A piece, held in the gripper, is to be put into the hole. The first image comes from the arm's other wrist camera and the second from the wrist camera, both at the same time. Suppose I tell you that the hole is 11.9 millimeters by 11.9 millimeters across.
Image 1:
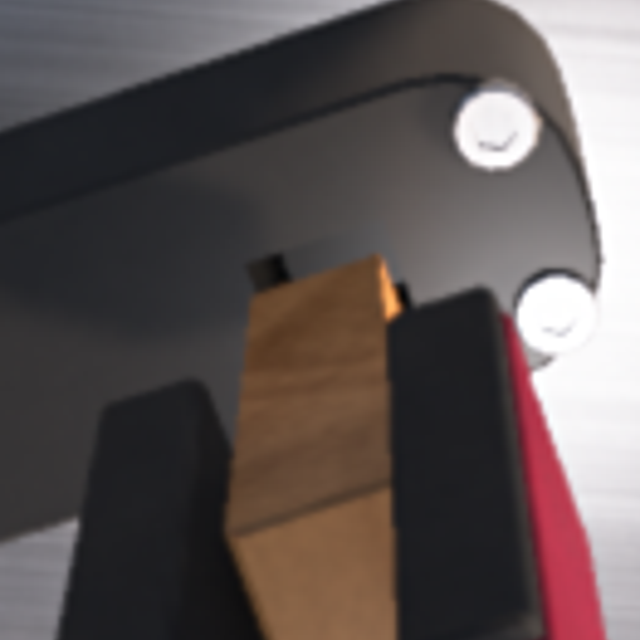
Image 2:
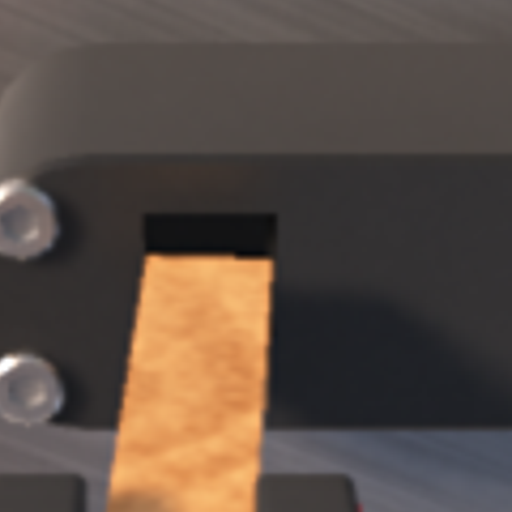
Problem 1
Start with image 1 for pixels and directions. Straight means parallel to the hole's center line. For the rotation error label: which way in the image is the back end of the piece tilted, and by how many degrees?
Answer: Right, 2°
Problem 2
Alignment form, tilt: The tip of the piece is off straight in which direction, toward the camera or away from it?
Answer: The tip is off straight by 6° away from the camera.
